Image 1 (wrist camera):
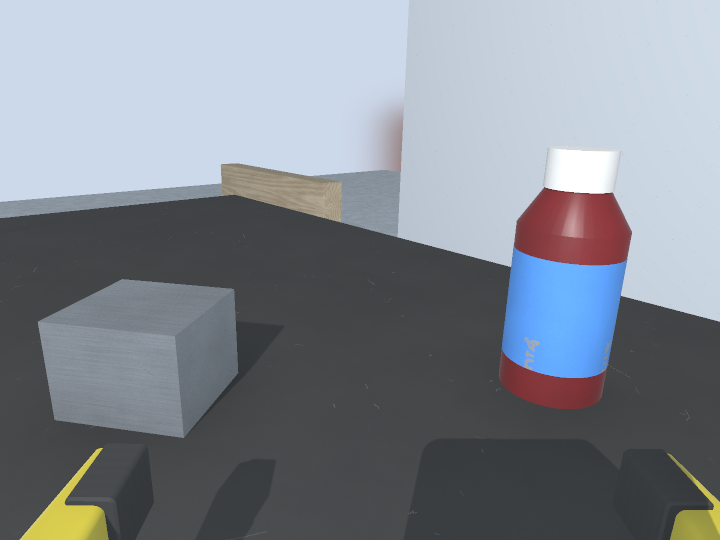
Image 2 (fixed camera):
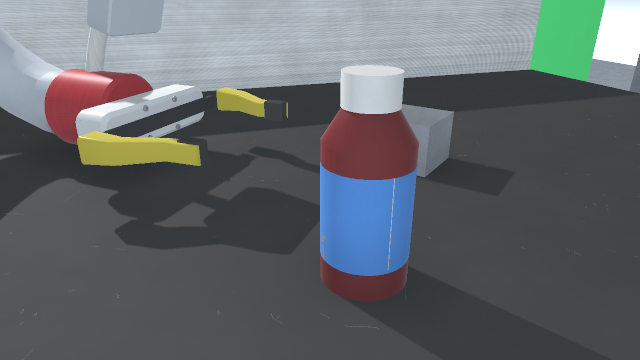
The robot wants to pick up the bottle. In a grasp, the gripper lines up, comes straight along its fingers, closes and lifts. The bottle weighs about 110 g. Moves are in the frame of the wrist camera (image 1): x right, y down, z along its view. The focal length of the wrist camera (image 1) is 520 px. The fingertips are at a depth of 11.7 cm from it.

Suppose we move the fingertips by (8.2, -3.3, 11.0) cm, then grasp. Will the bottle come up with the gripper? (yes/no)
yes

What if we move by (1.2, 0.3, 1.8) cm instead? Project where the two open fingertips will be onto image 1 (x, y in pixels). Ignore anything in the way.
(227, 456) and (628, 459)

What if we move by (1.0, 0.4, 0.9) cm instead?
(207, 476) and (638, 480)

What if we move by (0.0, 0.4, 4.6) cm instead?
(210, 430) and (545, 433)

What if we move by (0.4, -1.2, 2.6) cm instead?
(205, 393) and (585, 398)

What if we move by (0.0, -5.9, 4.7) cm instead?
(212, 225) and (543, 232)

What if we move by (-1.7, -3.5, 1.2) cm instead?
(100, 312) and (524, 319)
